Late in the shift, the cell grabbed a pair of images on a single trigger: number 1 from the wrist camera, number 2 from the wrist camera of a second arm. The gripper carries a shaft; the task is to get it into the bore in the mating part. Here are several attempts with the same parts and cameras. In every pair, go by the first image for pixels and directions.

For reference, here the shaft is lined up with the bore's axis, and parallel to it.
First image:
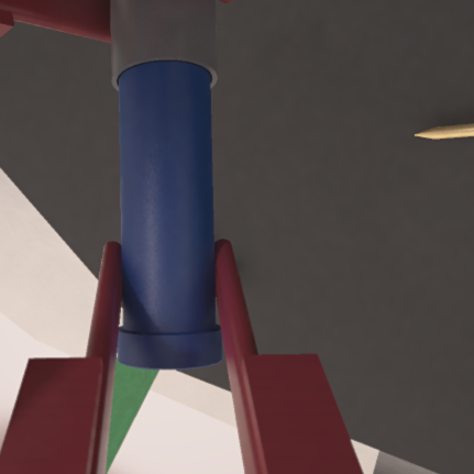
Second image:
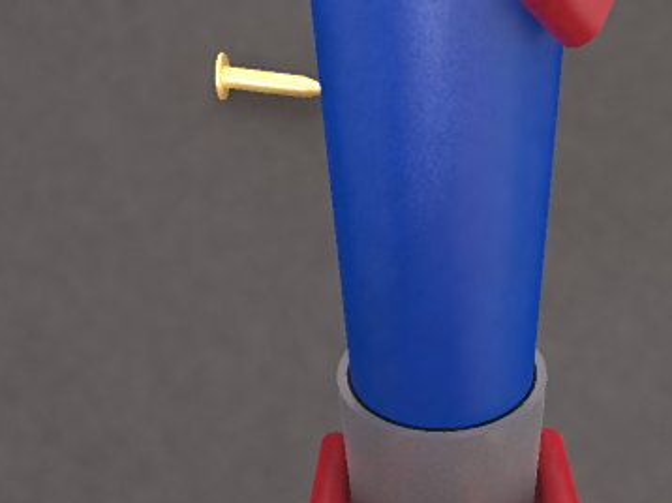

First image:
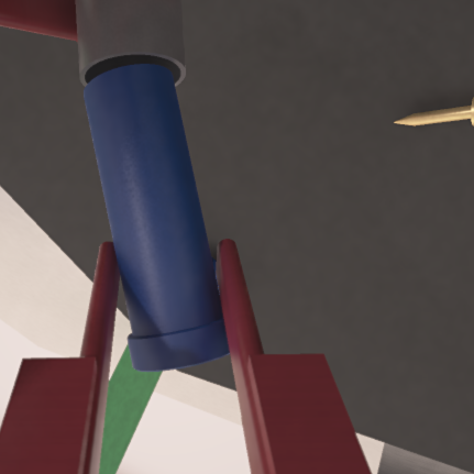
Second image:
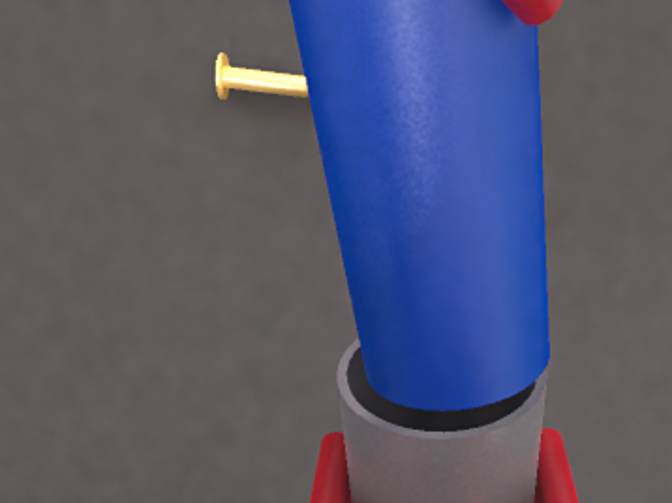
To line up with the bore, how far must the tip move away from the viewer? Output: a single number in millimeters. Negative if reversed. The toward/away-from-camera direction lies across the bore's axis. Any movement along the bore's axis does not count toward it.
-1.7
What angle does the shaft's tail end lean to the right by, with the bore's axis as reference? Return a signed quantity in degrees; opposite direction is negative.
+8.2
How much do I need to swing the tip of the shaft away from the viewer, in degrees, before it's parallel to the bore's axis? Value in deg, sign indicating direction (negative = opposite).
-0.9
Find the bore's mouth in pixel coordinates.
(133, 77)
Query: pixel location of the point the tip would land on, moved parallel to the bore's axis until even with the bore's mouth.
(127, 80)
